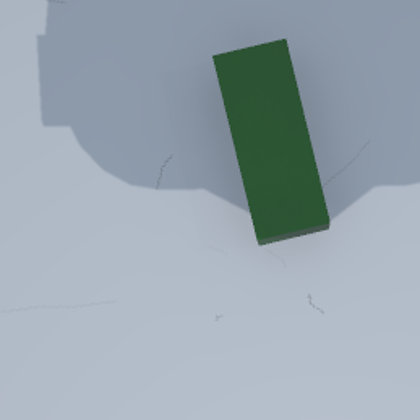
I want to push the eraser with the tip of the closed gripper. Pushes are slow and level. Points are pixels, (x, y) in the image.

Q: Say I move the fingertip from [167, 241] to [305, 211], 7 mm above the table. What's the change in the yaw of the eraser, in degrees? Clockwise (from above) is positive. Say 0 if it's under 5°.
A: -33
